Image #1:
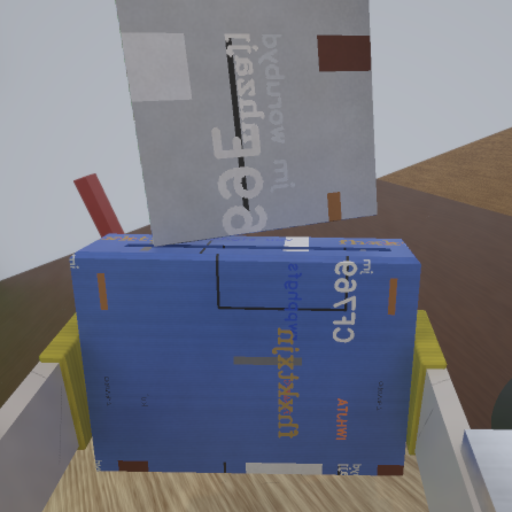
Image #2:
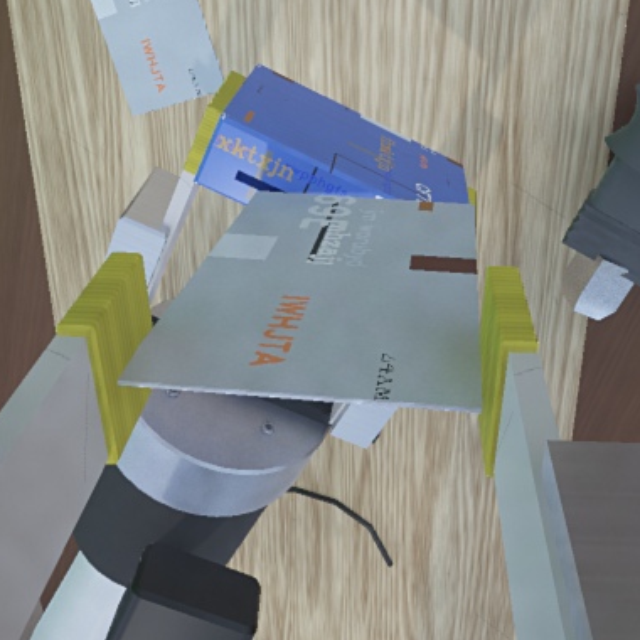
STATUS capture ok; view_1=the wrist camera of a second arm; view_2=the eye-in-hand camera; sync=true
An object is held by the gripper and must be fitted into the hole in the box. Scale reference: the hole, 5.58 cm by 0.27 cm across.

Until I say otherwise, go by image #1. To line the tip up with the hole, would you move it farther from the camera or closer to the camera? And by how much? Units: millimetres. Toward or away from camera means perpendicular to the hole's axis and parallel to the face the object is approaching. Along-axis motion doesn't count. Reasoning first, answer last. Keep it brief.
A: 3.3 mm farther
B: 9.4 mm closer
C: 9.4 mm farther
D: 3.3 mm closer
Image #1: tip at (275, 229), hole at (258, 247)
Image #2: tip at (365, 199), hole at (338, 221)
Let g be the gap along the axis, d the offset away from image #1's camera, and s the offset to the right in image #1
s ≈ 3.7 mm
In image #1 it looks 4.0 mm out along the axis: 0.97 g + 0.23 d = 4.0
In image #2 it looks -6.8 mm out along the axis: 0.44 g - 0.88 d + 0.17 s = -6.8
Solving: g = 1.9 mm, d = 9.4 mm
=> B
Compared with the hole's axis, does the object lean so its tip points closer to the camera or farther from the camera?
Closer
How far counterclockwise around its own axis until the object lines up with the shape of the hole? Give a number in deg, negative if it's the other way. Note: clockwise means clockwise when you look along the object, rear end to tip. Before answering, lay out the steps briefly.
Across its tip, its midline runs from (161, 246) to (371, 215)
Matched to the hole, that would run from (163, 237) to (387, 221)
So it's rolled about 25° counterclockwise
=> -25
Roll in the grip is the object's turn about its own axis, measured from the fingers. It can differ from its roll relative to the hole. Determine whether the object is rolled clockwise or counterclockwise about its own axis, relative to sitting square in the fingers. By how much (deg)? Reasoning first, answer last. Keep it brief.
Across its tip, its midline runs from (161, 246) to (371, 215)
Square in the fingers, that would run from (161, 246) to (371, 215)
So it's rolled about 0°
=> 0°
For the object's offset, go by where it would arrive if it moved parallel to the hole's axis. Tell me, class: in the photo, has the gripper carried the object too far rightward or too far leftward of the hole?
It has carried it too far rightward.
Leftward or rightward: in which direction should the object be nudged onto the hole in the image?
Leftward
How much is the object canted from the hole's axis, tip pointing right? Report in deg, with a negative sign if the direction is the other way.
5
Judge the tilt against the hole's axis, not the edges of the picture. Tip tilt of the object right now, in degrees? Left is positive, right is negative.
-5°
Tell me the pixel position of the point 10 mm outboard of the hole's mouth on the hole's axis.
(257, 199)
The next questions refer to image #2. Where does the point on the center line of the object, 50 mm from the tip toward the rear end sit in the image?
(333, 287)
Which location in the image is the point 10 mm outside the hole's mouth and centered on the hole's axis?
(335, 239)
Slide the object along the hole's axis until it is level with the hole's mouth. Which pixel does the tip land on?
(365, 195)
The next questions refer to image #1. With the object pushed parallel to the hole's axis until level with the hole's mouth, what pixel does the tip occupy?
(275, 238)
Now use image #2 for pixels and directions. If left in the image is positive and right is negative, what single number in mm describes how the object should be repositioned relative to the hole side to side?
+5.6 mm
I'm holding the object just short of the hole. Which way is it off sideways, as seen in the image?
Right.
